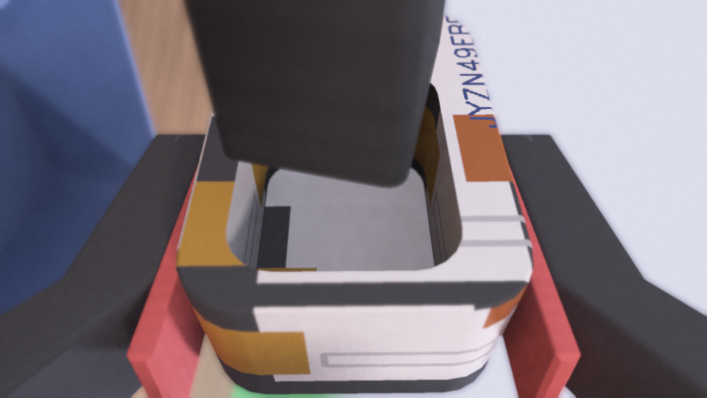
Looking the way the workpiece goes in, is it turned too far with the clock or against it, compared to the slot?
With it
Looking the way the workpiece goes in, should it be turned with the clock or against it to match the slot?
Against it
